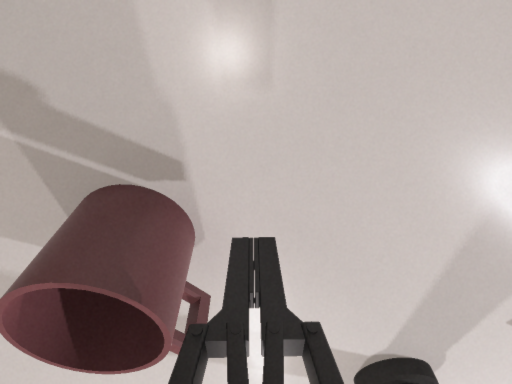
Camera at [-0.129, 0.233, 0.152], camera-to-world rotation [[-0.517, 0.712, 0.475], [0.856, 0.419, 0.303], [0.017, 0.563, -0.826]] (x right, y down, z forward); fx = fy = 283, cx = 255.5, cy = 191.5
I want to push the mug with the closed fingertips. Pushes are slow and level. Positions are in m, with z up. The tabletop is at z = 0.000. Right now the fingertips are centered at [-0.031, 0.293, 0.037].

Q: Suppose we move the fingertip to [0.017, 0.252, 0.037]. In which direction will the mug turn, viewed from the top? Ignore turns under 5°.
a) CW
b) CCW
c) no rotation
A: c

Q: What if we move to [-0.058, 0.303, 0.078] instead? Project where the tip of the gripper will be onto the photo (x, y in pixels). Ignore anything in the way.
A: [311, 286]

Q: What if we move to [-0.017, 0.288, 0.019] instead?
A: [234, 236]
